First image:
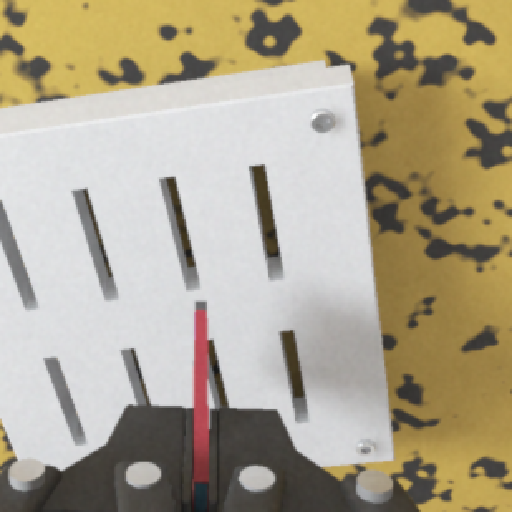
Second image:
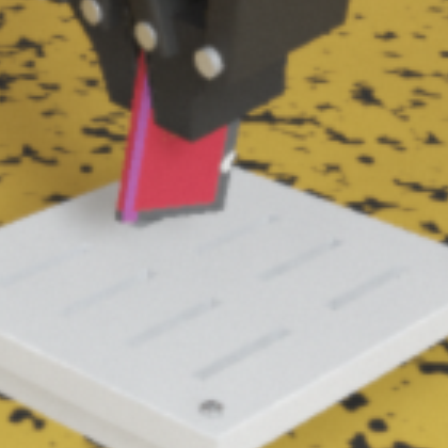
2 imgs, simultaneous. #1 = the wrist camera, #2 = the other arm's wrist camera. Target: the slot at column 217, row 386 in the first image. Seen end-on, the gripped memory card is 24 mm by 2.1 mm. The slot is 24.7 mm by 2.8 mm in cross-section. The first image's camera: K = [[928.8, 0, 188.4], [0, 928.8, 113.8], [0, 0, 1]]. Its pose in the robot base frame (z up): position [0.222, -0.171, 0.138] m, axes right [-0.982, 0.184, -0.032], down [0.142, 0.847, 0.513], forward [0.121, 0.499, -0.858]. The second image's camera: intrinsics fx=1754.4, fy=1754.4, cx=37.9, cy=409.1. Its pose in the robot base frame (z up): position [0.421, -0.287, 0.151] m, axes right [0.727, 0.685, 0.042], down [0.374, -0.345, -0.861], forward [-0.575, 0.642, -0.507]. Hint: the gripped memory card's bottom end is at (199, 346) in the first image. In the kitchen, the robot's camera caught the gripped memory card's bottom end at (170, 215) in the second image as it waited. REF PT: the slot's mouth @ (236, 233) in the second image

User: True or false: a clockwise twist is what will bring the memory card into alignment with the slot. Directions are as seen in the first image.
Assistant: False
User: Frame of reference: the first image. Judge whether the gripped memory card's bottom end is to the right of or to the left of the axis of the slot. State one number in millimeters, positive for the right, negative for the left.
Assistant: -3.3
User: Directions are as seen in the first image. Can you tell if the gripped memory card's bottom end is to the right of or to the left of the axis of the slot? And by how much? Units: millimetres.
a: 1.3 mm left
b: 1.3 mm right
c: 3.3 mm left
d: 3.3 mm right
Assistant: c
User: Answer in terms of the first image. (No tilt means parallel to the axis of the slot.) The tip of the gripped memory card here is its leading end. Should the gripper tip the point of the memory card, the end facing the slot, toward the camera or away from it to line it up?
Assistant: Away from it
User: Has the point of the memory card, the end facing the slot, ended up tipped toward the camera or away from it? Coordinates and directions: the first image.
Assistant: Toward the camera
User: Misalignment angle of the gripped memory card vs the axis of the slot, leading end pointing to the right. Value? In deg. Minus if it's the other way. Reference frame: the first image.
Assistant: -1
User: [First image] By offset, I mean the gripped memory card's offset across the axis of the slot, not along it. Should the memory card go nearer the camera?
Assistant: No
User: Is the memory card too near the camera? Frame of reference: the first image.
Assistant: Yes
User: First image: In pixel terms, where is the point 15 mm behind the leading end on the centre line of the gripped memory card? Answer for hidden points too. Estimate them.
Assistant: (199, 423)
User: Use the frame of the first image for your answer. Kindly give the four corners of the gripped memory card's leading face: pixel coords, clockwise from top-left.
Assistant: (194, 299), (207, 299), (204, 388), (192, 388)
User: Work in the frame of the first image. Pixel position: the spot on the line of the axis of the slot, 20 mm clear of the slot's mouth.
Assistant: (216, 475)
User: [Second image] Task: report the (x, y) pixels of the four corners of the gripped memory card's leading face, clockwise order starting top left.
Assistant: (114, 219), (216, 207), (223, 211), (121, 223)
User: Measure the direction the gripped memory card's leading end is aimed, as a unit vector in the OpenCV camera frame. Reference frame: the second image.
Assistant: [-0.13, 0.90, 0.42]
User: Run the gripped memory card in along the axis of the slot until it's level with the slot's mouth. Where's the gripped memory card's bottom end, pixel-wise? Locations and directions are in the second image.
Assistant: (165, 263)
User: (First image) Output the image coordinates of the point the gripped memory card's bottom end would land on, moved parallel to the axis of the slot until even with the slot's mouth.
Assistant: (200, 307)
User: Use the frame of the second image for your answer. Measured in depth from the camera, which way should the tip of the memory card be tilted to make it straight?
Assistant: Away from the camera
